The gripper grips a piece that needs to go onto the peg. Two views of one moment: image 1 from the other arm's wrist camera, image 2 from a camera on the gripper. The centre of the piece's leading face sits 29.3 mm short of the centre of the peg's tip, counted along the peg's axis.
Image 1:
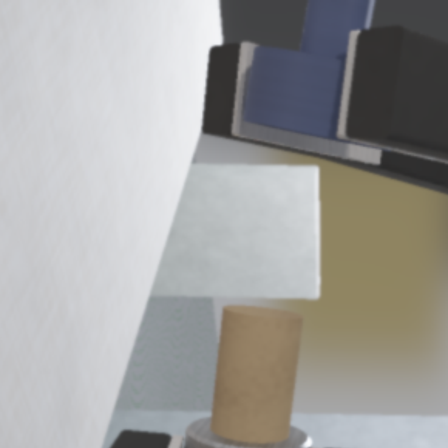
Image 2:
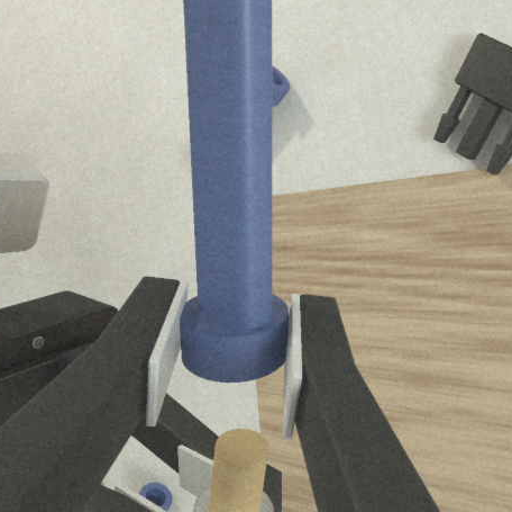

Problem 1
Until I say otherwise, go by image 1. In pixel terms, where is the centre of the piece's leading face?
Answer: (318, 136)
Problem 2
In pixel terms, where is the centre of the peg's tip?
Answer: (263, 311)
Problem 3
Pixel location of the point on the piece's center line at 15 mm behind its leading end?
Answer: (336, 37)
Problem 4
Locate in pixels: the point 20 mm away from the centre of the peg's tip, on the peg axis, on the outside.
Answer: (277, 190)
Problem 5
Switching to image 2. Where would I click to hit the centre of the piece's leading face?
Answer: (235, 353)
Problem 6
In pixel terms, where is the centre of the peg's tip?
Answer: (242, 446)
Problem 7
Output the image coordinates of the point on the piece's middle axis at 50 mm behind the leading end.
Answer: (230, 137)
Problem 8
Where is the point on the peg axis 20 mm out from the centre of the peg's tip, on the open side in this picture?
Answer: (250, 380)
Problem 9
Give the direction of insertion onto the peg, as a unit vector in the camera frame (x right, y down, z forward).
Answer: [-0.15, 0.92, 0.36]
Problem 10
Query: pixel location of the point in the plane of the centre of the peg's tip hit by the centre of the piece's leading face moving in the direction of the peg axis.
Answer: (224, 454)
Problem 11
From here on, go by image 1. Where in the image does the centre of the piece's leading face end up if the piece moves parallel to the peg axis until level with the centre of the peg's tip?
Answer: (296, 316)
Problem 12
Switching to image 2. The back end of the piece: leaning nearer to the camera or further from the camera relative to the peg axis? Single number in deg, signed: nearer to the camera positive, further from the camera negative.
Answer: -1
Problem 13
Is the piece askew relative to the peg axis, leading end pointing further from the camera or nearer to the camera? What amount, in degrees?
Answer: Nearer, 1°
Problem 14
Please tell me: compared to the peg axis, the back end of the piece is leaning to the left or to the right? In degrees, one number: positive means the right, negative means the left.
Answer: -7
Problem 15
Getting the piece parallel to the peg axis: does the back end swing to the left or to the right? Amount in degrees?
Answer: Right, 7°
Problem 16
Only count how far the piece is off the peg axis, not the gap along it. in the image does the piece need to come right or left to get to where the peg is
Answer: right
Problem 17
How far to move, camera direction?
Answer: 3.7 mm away from the camera.
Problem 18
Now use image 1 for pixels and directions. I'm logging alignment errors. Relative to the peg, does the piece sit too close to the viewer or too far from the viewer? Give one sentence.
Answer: It sits too close to the viewer.
